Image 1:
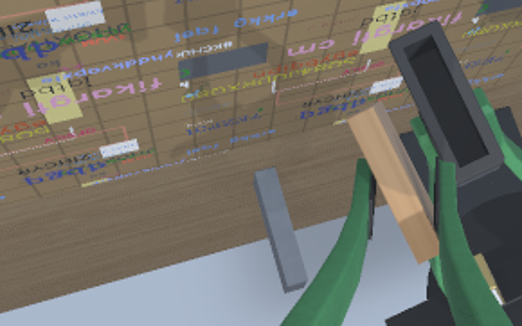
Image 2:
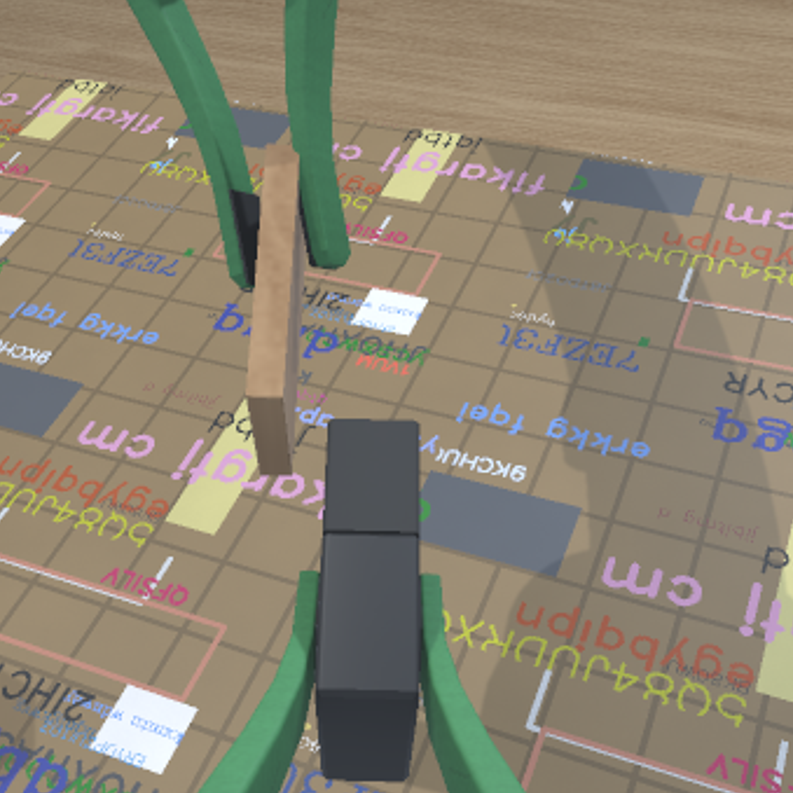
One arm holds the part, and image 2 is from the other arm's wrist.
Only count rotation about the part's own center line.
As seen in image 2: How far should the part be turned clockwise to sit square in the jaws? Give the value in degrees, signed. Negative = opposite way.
-29
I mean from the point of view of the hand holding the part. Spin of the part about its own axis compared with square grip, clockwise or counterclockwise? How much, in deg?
counterclockwise, 29°
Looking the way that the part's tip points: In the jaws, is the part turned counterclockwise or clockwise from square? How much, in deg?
counterclockwise, 29°
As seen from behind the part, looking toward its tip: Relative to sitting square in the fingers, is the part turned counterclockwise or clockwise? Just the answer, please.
counterclockwise
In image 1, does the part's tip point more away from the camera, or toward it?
away
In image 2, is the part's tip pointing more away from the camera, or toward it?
toward
